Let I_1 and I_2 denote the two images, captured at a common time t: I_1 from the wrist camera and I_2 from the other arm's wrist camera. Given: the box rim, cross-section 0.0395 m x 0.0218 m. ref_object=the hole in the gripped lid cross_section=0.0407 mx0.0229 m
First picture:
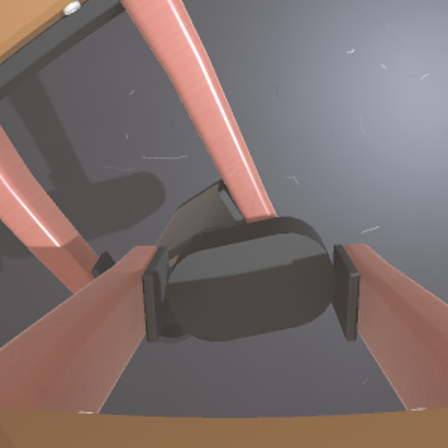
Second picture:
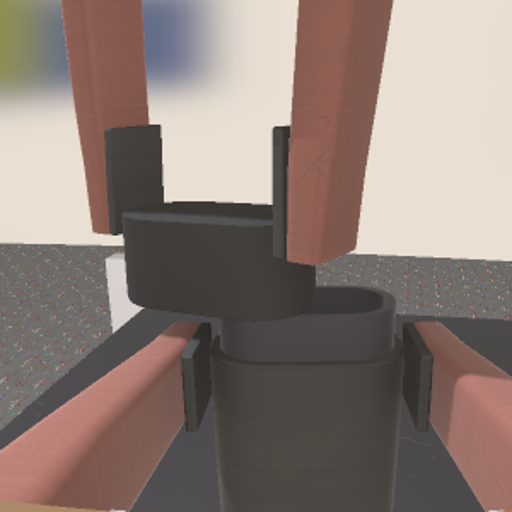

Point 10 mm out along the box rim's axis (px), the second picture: (307,256)
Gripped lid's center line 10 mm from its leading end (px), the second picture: (217,254)
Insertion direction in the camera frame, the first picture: [-0.01, -0.21, 0.98]
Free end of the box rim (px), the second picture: (307,299)
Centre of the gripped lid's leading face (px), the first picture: (251,266)
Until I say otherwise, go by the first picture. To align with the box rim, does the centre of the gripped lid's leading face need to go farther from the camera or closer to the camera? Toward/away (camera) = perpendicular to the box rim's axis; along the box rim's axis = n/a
Farther
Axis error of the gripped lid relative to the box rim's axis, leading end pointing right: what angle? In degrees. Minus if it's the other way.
0
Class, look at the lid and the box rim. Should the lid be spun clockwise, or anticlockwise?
anticlockwise
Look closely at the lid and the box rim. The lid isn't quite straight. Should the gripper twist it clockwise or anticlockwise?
anticlockwise
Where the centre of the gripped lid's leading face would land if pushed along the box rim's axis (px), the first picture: (251,266)
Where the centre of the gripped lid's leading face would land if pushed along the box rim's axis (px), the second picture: (219,297)
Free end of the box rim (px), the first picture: (191,295)
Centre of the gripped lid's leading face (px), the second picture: (219,297)
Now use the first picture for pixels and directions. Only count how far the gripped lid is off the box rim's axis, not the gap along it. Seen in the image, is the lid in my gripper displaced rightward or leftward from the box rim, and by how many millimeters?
Rightward, 15.9 mm
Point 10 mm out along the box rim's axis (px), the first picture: (188,308)
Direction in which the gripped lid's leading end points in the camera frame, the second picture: [0.00, 0.96, 0.29]
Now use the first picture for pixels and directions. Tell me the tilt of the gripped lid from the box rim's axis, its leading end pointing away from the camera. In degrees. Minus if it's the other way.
0
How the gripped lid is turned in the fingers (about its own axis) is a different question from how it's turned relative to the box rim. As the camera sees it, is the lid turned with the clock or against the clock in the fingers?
against
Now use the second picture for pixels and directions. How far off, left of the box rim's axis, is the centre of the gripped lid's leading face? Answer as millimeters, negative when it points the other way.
19.7
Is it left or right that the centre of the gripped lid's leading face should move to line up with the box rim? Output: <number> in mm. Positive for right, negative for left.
19.7
